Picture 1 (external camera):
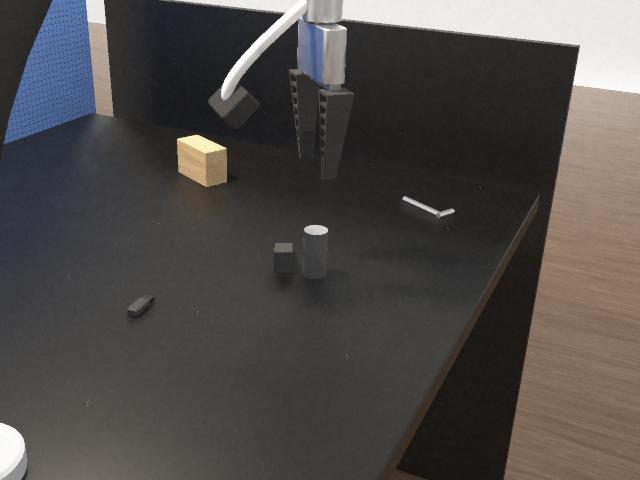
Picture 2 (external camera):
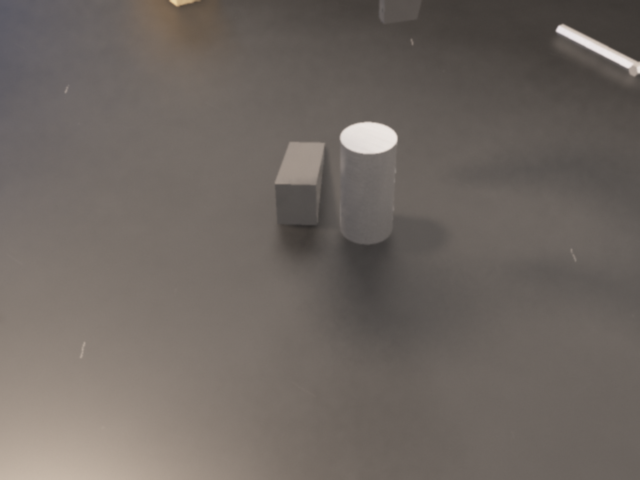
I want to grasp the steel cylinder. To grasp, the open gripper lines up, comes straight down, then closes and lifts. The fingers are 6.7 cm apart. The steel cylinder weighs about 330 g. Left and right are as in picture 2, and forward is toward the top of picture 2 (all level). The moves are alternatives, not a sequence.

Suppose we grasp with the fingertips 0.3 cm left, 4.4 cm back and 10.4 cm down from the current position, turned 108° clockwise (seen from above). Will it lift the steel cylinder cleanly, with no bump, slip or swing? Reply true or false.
false

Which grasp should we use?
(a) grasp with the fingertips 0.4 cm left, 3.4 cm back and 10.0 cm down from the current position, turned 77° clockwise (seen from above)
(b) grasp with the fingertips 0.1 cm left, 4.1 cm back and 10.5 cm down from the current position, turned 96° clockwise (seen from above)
(a)

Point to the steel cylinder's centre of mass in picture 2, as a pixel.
(367, 184)

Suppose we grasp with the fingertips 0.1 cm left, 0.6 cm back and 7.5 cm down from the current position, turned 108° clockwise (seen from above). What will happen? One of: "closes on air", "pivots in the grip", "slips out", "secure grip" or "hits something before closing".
slips out

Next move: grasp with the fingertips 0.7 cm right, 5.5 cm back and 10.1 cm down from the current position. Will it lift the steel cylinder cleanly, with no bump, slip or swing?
No.

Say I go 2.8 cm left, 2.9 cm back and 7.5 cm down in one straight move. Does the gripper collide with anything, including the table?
No.

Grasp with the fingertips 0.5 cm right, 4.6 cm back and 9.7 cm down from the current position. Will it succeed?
No

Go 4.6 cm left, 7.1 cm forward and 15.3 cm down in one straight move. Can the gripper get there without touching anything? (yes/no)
no
